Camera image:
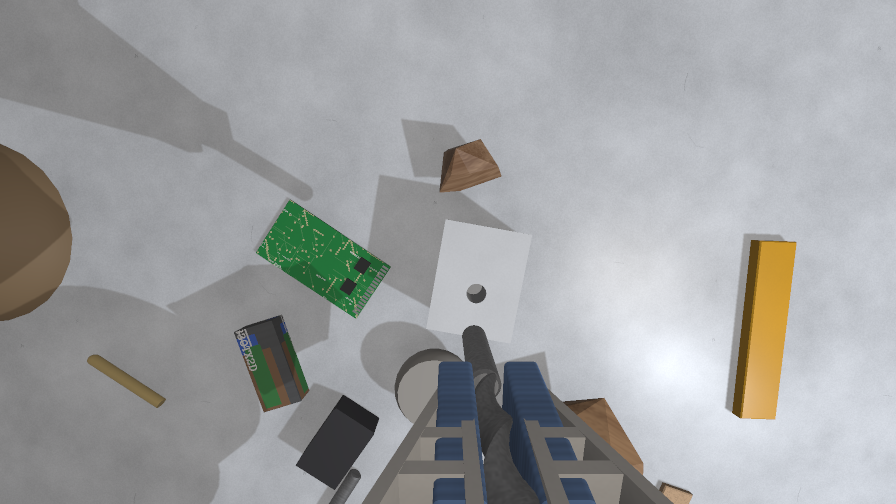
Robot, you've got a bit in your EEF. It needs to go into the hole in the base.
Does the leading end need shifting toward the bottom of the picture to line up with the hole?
No
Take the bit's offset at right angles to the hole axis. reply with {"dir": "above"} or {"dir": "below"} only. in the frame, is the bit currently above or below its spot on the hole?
{"dir": "below"}
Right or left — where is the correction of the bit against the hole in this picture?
Right
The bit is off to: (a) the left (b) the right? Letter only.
a
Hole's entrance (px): [476, 293]
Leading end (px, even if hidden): [473, 336]
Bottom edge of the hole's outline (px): [476, 303]
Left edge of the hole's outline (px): [466, 293]
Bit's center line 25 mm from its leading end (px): [480, 367]
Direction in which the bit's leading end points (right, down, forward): [0.00, -0.09, 1.00]
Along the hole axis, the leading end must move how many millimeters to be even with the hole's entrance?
Unclear when looking along the axis: roughly 41 to 58 mm. A side view would settle it.
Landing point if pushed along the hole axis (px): [466, 303]
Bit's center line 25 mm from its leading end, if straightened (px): [480, 367]
